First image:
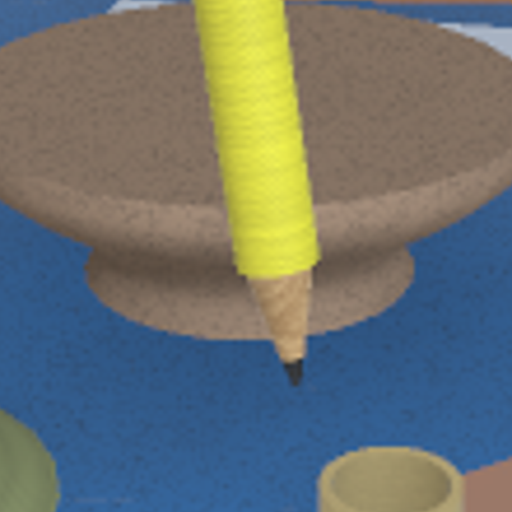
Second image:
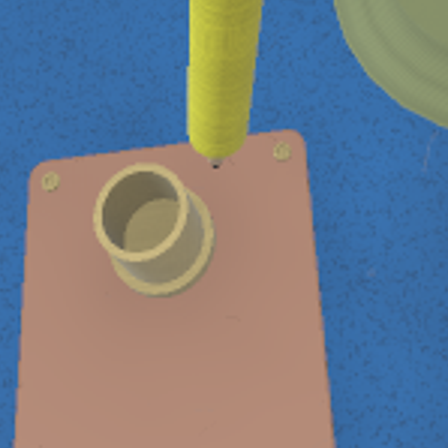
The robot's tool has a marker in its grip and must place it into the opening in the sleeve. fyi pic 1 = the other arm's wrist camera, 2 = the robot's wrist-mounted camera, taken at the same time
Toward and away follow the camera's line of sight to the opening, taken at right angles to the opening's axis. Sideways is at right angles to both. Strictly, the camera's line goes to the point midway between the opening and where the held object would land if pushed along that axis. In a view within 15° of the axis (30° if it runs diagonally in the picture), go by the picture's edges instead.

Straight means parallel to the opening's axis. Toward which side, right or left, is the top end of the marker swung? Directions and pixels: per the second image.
right

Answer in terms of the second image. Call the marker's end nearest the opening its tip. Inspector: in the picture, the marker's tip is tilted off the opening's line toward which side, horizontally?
Left

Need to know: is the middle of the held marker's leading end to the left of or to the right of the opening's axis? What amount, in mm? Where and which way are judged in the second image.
right, 17 mm

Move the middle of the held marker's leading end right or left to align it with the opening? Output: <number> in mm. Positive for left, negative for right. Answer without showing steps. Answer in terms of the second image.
17
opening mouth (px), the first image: x=391, y=483
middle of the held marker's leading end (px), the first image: x=296, y=385
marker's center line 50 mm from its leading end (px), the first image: x=241, y=24
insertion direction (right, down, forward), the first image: [-0.01, 0.88, 0.48]
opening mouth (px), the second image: x=140, y=210
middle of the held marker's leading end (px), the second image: x=215, y=165
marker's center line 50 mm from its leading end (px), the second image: x=222, y=51
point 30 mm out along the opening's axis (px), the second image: x=108, y=168
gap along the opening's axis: 8 mm
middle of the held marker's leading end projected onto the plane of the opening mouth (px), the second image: x=221, y=176
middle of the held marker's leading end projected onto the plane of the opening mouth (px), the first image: x=296, y=437

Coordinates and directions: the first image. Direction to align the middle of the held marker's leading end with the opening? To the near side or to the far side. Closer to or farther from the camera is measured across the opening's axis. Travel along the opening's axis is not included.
near side

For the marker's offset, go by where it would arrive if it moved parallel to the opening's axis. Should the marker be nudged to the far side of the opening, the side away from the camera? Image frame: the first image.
No

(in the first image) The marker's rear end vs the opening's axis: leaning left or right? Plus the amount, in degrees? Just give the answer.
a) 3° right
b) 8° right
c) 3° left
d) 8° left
d

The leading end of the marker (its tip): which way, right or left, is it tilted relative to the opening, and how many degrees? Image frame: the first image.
Right, 8°
